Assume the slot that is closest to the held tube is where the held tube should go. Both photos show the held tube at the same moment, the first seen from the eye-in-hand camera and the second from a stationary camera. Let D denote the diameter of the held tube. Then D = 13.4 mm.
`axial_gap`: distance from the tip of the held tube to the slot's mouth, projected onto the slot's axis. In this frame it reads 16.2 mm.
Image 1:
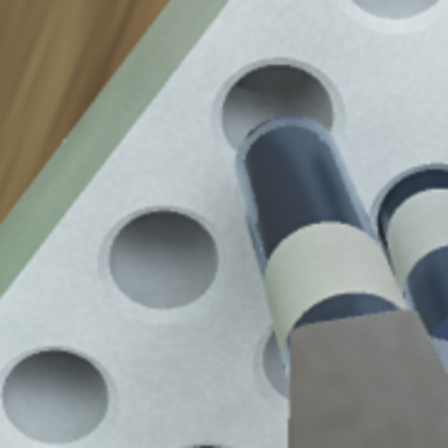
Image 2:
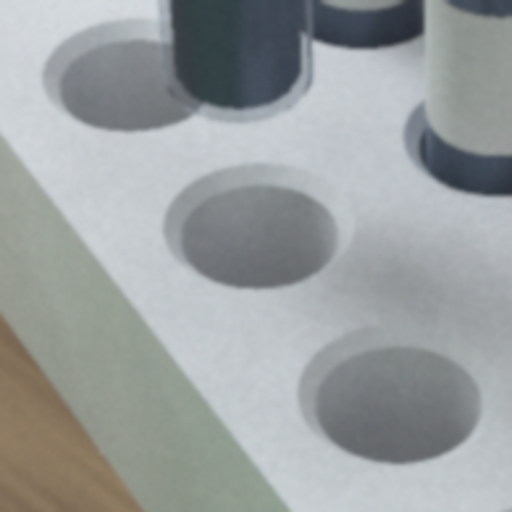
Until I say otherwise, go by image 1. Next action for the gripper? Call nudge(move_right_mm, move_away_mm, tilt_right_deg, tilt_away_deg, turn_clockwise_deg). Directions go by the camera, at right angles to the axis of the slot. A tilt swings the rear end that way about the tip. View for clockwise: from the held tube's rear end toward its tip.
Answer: nudge(-0.2, 1.1, -3, 0, 0)
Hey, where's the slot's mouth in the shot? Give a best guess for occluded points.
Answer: (278, 120)
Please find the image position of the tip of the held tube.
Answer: (287, 163)
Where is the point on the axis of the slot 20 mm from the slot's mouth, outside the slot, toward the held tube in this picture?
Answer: (289, 184)
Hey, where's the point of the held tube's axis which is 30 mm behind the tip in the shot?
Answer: (324, 272)
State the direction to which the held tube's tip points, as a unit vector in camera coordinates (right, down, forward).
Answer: [-0.05, -0.26, 0.96]
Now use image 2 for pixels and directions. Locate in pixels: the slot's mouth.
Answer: (259, 224)
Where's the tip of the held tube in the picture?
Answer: (239, 83)
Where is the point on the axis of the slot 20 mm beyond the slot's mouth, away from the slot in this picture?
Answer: (248, 52)
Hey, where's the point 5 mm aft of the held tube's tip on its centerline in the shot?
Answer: (236, 36)
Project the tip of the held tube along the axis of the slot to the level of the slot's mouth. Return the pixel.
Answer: (248, 221)
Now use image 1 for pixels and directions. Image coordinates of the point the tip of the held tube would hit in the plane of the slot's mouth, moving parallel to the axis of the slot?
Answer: (277, 113)
